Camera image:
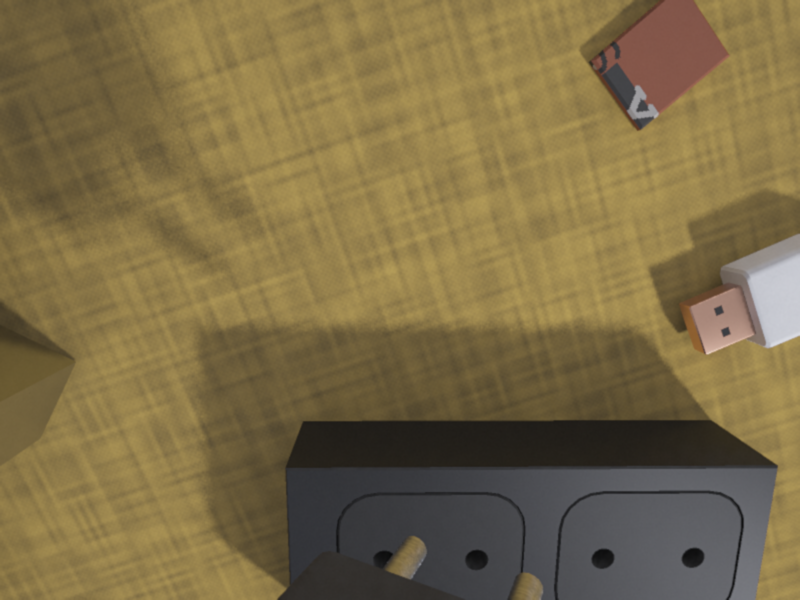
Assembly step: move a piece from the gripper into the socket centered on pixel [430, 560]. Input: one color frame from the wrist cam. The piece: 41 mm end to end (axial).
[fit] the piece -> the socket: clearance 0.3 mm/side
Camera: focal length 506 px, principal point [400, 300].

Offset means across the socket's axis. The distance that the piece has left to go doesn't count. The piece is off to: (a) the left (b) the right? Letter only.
b
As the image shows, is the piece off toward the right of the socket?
Yes
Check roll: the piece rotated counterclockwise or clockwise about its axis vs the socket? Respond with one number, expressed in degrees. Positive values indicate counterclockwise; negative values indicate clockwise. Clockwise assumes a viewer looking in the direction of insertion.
0
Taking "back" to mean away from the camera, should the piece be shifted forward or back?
back
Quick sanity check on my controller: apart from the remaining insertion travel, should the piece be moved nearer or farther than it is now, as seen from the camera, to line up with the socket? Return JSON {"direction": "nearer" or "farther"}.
{"direction": "farther"}
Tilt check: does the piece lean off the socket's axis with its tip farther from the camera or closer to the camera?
farther
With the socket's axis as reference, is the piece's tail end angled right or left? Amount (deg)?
27° left
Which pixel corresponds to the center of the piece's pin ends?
[469, 564]
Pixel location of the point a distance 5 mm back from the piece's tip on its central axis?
[459, 584]
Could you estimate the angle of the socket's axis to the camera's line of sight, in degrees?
39
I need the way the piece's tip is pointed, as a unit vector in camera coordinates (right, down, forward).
[0.44, -0.18, 0.88]
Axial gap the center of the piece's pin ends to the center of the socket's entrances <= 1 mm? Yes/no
no
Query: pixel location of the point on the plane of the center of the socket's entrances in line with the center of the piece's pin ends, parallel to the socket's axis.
[453, 492]
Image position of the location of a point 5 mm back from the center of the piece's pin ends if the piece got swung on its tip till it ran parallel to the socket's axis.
[475, 587]
